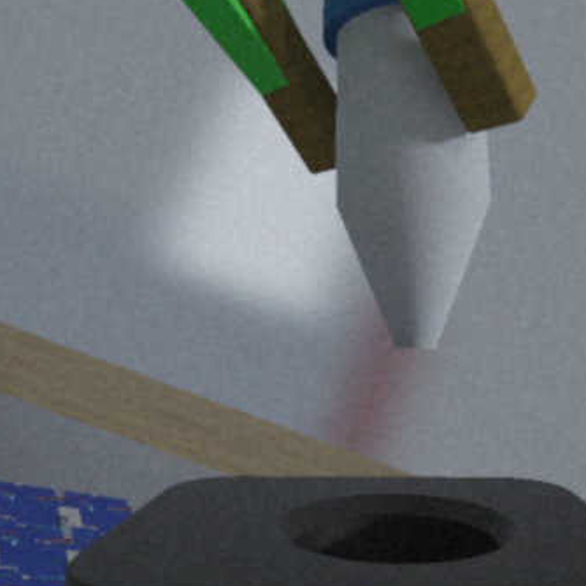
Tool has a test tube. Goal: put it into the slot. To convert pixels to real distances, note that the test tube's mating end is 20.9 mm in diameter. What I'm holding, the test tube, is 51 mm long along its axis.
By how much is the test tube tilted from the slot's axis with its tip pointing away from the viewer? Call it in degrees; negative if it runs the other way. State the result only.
0.0

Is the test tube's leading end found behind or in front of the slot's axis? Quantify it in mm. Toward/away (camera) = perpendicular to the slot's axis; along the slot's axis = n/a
3 mm behind
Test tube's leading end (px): (415, 347)
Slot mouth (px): (395, 522)
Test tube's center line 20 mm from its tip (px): (411, 196)
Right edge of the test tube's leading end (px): (436, 347)
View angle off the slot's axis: 75.4°
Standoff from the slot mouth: 19 mm
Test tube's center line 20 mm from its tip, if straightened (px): (411, 196)
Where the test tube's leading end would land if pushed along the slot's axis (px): (419, 515)
